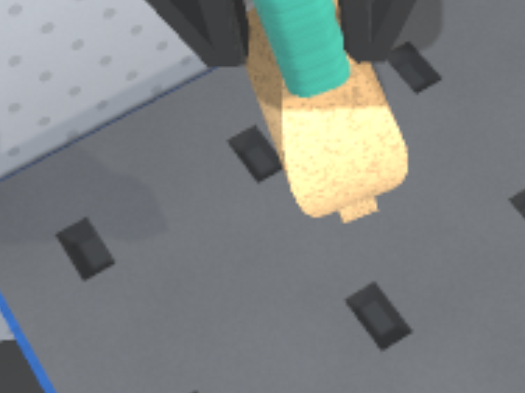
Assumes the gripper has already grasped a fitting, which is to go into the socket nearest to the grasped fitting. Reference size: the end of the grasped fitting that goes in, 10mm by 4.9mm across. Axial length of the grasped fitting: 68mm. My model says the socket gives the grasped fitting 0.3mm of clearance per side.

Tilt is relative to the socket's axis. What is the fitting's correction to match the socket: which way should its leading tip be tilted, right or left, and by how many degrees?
Left, 4.7 degrees
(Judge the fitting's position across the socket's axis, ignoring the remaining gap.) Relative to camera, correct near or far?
Near
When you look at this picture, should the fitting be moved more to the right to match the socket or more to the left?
right
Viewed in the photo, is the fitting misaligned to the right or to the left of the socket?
Left
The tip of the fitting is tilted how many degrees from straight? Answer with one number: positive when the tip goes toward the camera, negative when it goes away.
-6.6°
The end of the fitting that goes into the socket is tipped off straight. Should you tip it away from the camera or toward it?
toward
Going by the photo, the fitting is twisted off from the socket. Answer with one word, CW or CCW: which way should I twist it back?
CCW
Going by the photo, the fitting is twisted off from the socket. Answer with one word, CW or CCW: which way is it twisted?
CW
